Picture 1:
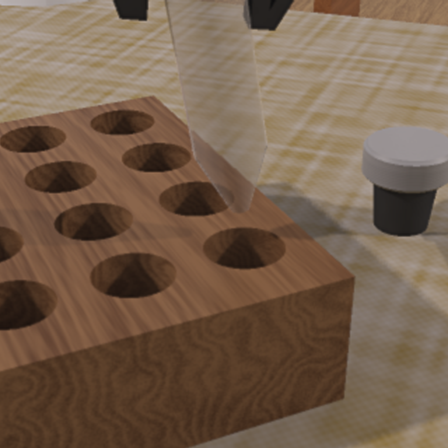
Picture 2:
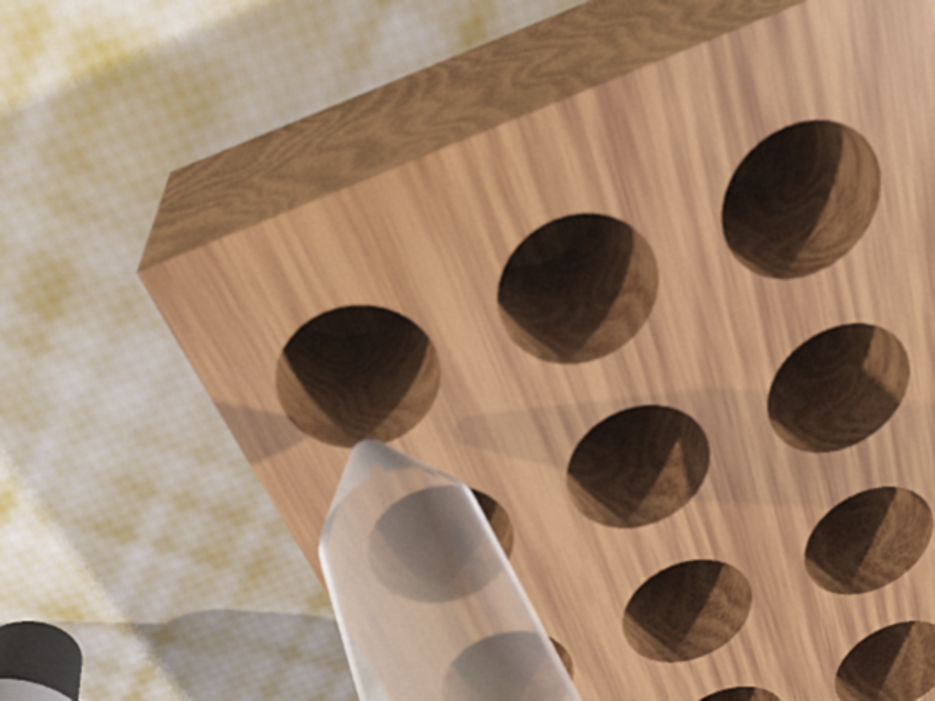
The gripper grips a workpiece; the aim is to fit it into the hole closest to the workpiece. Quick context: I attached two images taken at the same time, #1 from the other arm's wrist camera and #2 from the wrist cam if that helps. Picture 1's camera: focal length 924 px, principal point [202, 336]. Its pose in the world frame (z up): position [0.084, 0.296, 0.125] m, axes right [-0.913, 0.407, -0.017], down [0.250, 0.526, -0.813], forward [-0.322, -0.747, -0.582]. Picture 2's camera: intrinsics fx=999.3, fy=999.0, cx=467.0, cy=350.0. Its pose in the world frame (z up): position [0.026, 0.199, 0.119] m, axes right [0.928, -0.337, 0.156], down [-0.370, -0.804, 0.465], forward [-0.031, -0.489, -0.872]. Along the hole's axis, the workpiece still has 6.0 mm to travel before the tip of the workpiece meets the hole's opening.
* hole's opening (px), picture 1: [244, 247]
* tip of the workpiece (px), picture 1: [240, 208]
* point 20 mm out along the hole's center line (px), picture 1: [245, 155]
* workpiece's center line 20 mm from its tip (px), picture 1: [225, 116]
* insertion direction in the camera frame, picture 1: [0.02, 0.81, 0.58]
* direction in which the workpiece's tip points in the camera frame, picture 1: [0.17, 0.81, 0.57]
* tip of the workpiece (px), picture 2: [368, 454]
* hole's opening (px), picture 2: [359, 379]
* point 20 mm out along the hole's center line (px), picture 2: [373, 495]
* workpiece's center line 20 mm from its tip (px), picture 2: [422, 588]
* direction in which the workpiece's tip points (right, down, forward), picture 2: [-0.30, -0.46, 0.83]
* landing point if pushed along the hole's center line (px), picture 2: [364, 422]
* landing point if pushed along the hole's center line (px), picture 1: [240, 234]
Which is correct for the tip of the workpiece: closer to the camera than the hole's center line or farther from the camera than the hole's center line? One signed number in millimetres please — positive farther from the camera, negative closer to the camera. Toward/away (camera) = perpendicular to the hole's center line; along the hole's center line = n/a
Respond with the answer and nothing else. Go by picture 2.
5.3
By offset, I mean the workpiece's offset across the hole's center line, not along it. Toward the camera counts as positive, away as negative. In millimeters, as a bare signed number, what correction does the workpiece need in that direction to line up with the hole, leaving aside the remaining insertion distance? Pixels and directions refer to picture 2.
5.3
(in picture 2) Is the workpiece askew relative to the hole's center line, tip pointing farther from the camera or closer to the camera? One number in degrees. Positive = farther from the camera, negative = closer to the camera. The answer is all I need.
-2
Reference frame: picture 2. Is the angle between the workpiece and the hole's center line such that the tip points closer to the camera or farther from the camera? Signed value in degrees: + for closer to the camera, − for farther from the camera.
2
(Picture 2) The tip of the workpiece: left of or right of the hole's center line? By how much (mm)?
0.0 mm
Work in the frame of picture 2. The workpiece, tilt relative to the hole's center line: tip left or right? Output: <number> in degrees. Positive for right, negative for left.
-9
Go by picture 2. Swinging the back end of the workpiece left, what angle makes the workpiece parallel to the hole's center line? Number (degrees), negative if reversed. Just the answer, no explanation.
9
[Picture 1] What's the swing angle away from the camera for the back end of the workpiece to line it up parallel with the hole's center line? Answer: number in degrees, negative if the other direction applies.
0
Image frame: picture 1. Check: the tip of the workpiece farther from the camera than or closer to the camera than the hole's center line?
farther
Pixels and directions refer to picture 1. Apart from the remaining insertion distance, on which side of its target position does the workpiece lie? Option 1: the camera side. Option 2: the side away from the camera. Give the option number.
2
